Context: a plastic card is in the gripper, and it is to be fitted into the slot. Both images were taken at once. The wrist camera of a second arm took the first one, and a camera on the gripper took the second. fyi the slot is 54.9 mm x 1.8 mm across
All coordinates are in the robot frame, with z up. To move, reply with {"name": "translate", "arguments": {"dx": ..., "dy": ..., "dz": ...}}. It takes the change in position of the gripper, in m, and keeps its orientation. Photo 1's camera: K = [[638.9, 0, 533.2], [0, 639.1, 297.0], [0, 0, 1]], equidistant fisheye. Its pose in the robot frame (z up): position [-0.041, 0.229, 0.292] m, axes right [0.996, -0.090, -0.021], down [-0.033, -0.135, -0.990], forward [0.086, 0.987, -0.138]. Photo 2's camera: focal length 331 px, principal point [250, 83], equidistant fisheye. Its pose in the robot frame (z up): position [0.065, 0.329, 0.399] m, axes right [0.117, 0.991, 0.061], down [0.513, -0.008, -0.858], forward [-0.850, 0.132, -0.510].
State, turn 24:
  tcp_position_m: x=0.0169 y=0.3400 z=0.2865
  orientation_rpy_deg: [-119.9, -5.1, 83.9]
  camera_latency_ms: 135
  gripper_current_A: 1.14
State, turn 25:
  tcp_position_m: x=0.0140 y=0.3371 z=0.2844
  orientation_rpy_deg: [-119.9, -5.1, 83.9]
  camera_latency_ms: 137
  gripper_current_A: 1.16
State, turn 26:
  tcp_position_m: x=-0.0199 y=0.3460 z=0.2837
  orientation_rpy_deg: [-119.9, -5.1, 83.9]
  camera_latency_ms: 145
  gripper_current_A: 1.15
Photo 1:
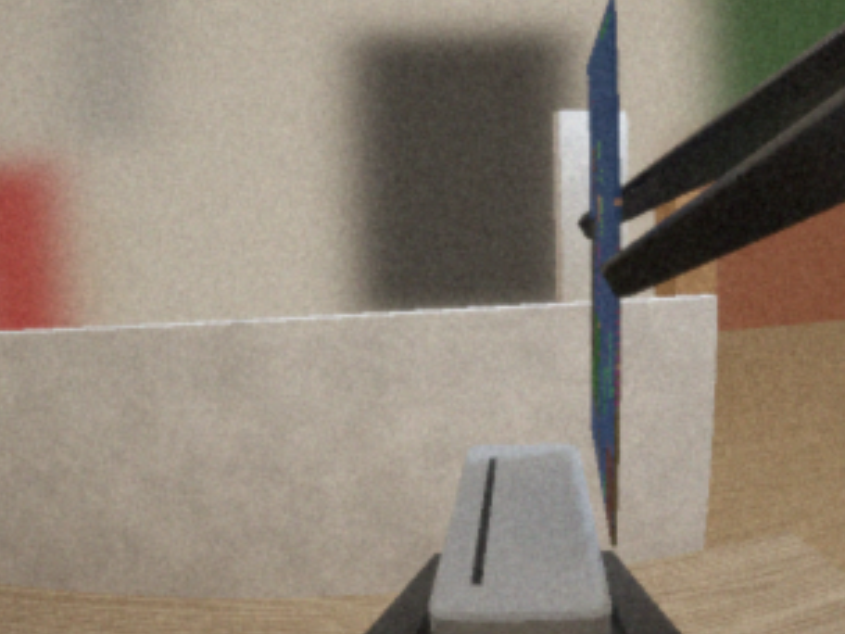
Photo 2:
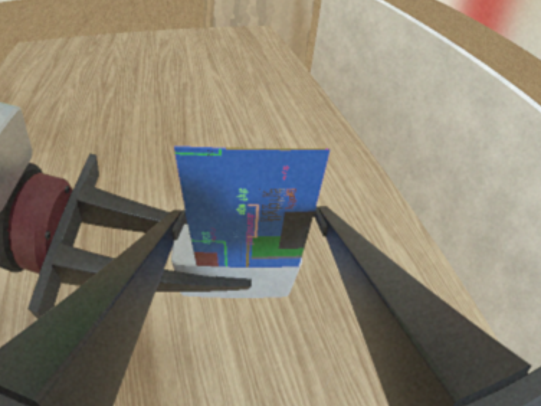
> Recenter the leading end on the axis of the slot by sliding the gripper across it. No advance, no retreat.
{"name": "translate", "arguments": {"dx": -0.0236, "dy": -0.0036, "dz": 0.0000}}
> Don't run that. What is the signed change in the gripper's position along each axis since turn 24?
x=-0.0368 y=0.0060 z=-0.0028
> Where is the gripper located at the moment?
x=-0.0199 y=0.3460 z=0.2837
